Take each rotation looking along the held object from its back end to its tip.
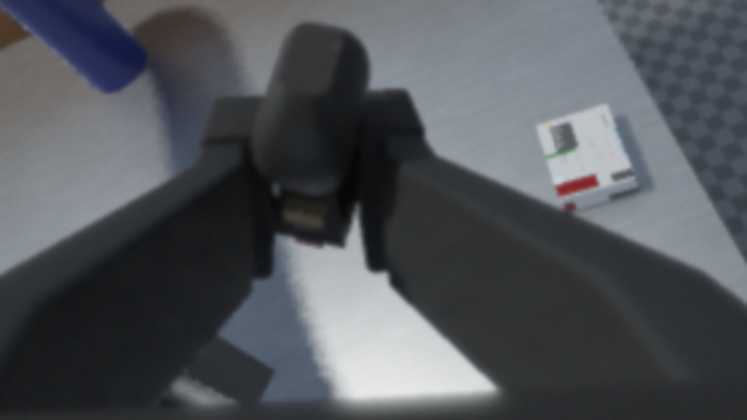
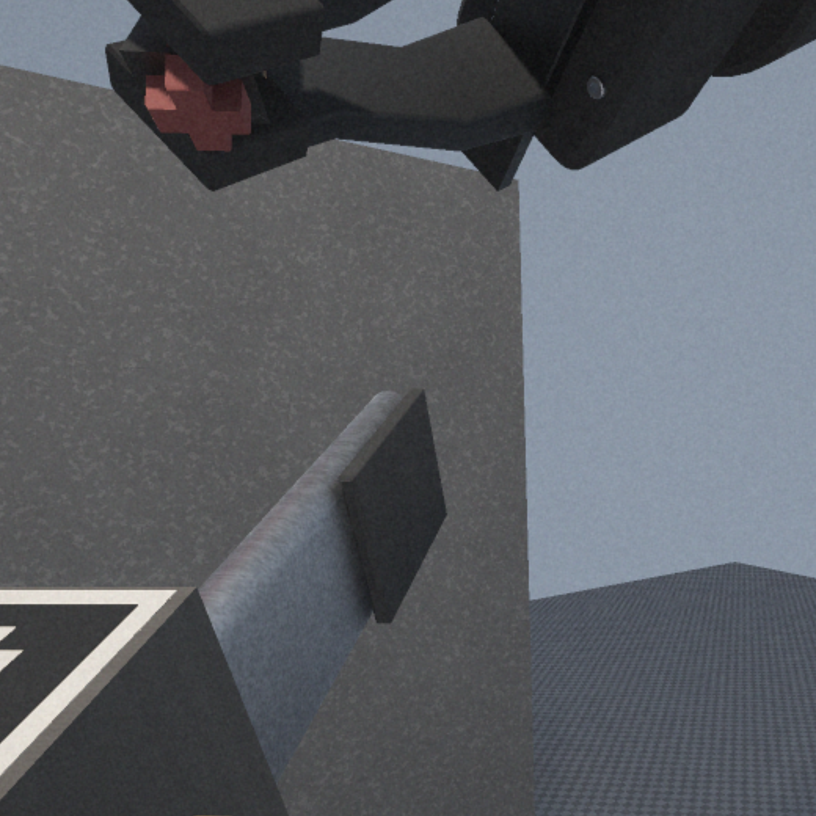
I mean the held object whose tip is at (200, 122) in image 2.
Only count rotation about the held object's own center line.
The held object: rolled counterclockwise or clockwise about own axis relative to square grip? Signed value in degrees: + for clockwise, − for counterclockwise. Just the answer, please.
16.3
